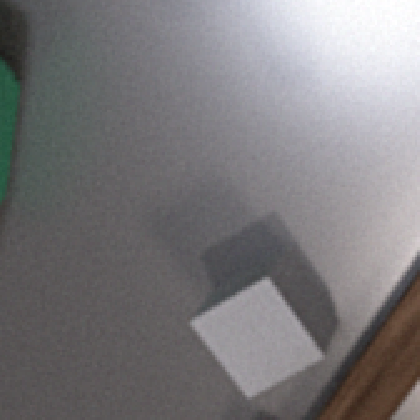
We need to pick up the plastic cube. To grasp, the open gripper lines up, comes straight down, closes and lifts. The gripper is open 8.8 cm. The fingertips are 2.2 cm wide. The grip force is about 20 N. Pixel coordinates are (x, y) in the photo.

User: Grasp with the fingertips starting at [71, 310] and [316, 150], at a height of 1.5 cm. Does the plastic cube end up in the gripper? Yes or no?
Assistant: No
